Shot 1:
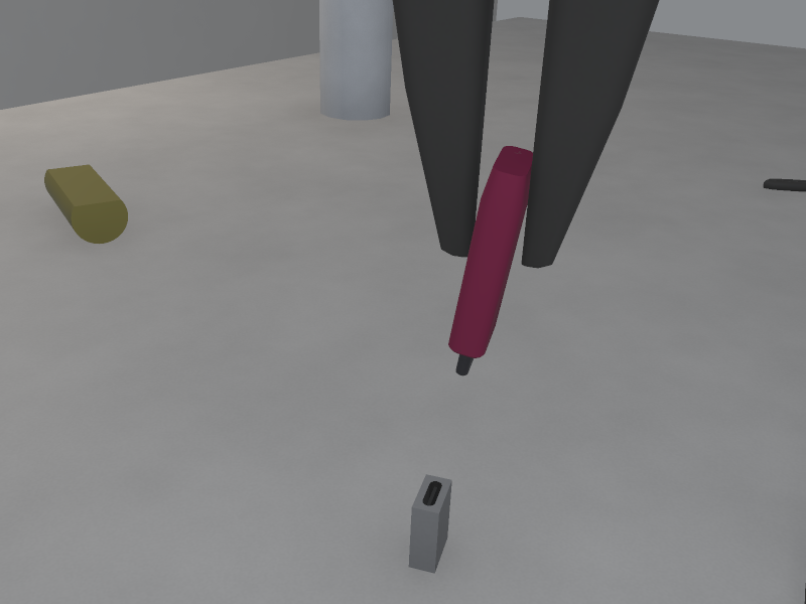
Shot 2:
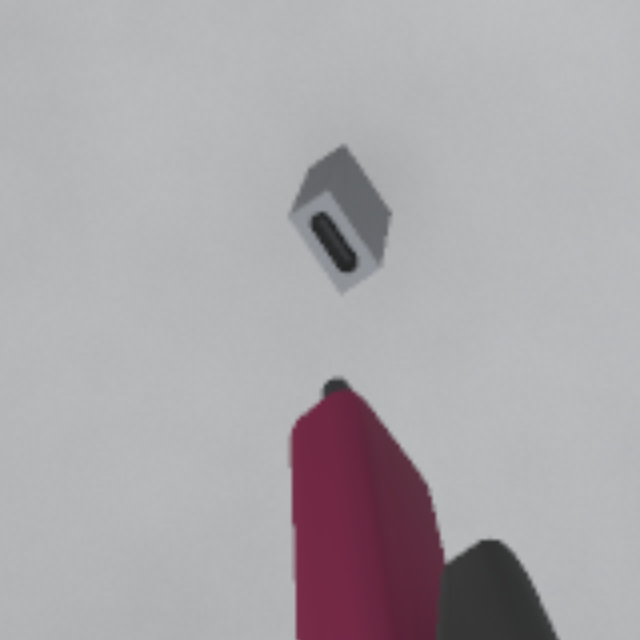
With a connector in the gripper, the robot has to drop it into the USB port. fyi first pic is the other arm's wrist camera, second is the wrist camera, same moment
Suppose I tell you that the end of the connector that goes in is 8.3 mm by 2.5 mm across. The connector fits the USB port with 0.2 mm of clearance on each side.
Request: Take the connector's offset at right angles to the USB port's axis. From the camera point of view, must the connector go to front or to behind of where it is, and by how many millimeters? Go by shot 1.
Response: To behind, 4.6 mm

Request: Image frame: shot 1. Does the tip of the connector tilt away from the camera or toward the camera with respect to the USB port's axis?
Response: Away

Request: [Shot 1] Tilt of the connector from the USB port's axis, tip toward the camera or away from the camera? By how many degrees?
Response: Away, 9.0 deg

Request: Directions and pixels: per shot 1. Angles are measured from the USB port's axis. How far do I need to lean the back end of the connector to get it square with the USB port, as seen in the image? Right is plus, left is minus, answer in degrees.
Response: -6.9°

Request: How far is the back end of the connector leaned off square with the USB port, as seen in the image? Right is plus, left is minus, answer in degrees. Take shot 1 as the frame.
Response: 6.9°
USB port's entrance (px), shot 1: (432, 493)
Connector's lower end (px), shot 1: (465, 363)
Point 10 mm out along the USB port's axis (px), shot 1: (434, 457)
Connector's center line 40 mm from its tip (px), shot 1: (508, 184)
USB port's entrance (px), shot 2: (334, 242)
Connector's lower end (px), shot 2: (353, 413)
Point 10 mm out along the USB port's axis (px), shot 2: (322, 279)
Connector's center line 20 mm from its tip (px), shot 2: (376, 579)
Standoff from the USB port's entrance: 37.0 mm
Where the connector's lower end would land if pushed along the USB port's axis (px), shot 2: (386, 240)
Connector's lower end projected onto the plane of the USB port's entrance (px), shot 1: (453, 509)

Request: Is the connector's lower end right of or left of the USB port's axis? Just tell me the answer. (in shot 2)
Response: Right

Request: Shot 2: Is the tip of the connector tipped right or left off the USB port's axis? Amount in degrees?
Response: Left, 11.2 deg
